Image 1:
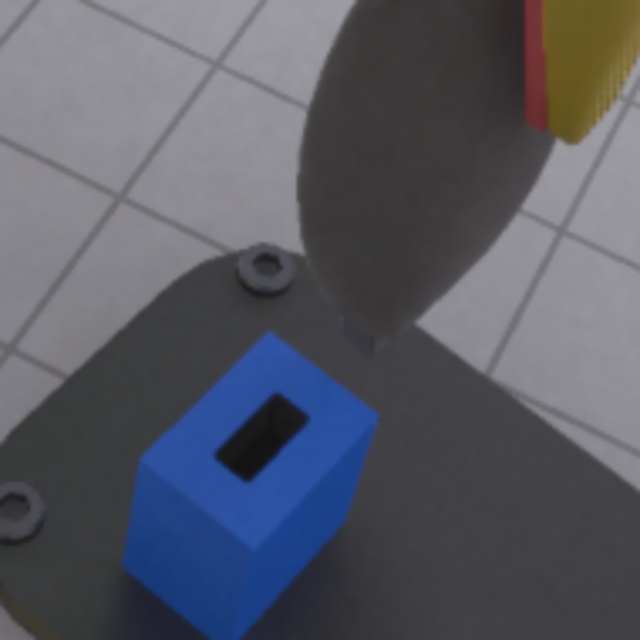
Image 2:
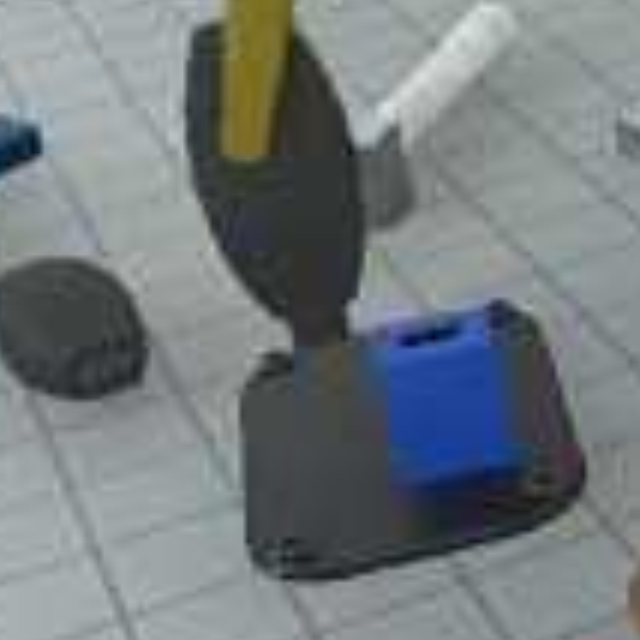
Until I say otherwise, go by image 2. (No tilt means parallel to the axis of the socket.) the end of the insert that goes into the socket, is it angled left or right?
right

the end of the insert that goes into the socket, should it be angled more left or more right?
left

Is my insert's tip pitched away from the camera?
Yes.

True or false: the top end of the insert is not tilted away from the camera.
True

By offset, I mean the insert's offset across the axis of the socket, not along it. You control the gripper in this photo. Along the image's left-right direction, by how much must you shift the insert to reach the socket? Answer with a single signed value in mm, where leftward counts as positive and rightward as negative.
-12.3 mm

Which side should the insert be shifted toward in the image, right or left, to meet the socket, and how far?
Right, 12.3 mm

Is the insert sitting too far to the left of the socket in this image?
Yes
